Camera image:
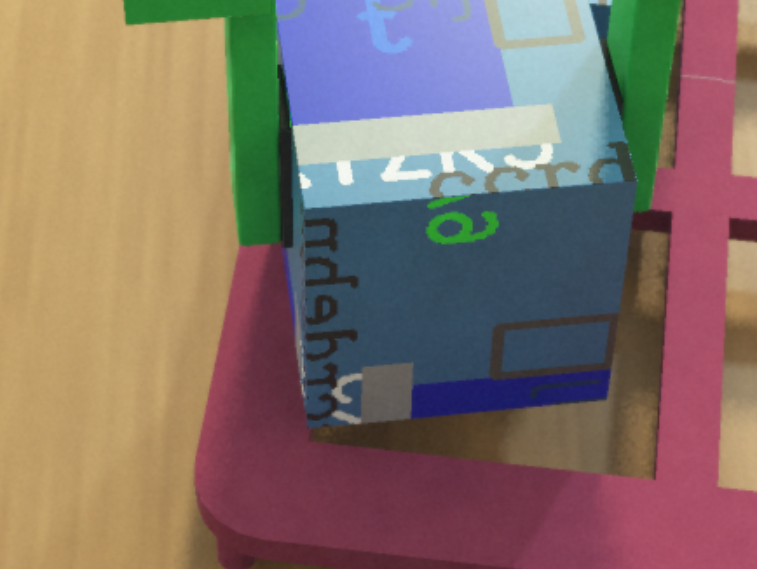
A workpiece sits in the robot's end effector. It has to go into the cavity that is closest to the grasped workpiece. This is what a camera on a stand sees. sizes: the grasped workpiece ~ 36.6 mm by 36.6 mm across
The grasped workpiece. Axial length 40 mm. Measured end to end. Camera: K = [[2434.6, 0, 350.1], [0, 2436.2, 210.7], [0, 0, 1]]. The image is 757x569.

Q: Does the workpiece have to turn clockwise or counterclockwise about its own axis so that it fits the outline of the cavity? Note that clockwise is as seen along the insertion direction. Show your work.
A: Across its lower end, its midline runs from (291, 311) to (579, 285)
Matched to the cavity, that would run from (291, 283) to (581, 314)
So it's rolled about 15° counterclockwise
=> clockwise

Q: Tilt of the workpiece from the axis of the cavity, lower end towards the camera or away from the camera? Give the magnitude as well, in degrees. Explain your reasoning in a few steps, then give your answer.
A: Lower end at (435, 298)
30 mm back along its center line: (444, 134)
If it were straight, that would be at (443, 141)
The difference has a component of 7.1 px away from the camera
At about 6.45 px/mm, that's 7.1 / 6.45 = 1.1 mm
Its tail end leans asin(1.1 / 30) = 2° that way, so its lower end points towards the camera
=> 2° towards

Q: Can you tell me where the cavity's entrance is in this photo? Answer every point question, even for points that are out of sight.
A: (497, 322)

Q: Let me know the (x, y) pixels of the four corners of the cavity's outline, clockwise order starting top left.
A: (353, 178), (672, 211), (655, 480), (308, 441)

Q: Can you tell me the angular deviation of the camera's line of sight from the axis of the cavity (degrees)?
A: 37

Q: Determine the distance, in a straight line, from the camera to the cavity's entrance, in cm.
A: 30.9 cm

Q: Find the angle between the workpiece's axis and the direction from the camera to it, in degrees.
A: 40

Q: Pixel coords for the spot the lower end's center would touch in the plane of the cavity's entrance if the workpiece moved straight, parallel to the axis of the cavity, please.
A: (435, 312)

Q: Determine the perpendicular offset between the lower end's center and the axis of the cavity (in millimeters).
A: 7.9
